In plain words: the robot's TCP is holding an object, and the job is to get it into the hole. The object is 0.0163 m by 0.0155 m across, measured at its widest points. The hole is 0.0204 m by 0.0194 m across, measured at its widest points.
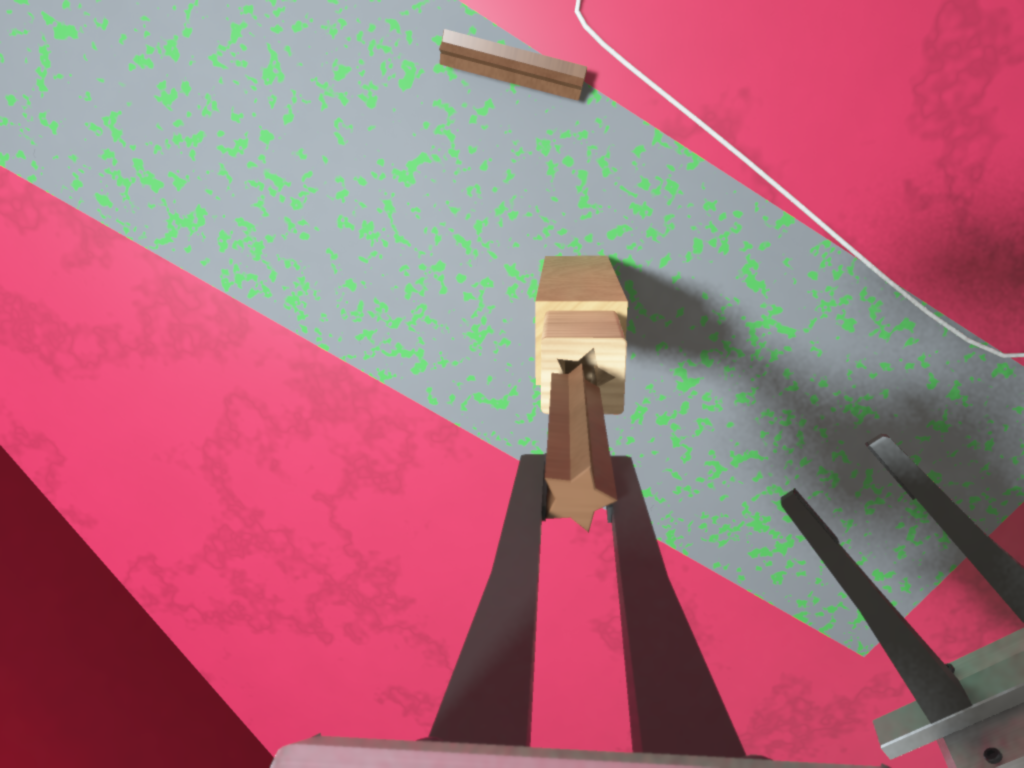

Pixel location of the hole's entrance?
(583, 377)

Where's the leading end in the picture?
(572, 387)

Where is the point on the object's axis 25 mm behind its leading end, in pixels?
(574, 416)

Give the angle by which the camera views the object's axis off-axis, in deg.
19 degrees

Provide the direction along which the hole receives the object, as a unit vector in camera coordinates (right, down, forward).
[0.08, -0.33, 0.94]

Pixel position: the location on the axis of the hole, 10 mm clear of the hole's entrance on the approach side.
(583, 387)

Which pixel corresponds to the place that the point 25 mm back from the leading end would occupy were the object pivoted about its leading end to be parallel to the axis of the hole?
(573, 416)

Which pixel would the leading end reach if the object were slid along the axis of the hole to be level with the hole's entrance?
(572, 382)

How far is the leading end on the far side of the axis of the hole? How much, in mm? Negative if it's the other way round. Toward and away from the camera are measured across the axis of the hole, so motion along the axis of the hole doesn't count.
+1.5

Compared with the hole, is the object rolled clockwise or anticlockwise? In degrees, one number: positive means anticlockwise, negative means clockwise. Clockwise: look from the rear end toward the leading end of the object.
0

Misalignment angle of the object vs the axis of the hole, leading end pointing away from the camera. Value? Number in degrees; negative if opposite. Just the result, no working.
0

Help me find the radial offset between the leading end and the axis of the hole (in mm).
3.8 mm
